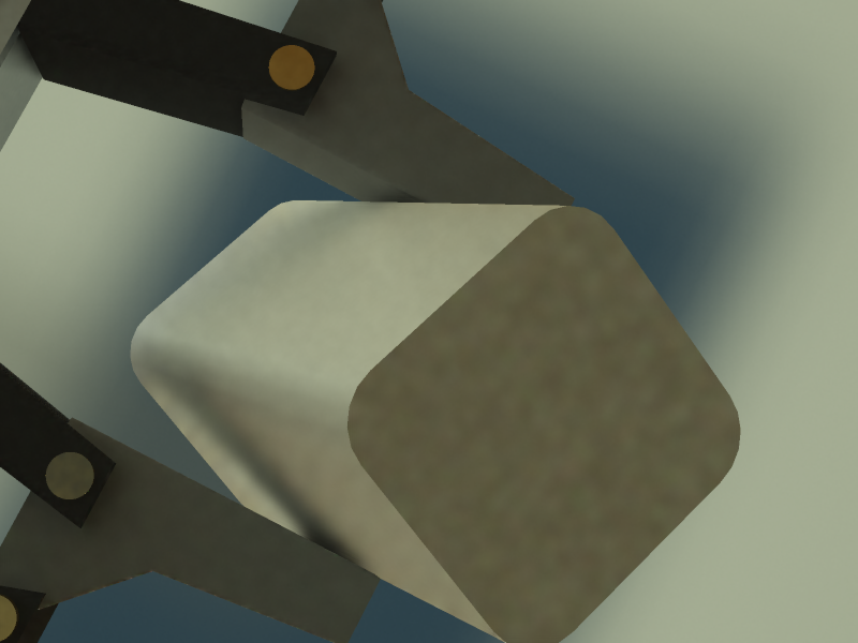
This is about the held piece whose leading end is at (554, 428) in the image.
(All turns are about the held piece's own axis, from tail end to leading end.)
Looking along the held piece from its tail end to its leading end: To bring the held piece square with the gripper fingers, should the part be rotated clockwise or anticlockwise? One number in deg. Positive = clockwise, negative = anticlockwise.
+21.1
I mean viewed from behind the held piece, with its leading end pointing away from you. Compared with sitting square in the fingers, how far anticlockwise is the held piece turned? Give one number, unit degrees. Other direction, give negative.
+21.1
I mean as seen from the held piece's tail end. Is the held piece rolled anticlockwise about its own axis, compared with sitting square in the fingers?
yes
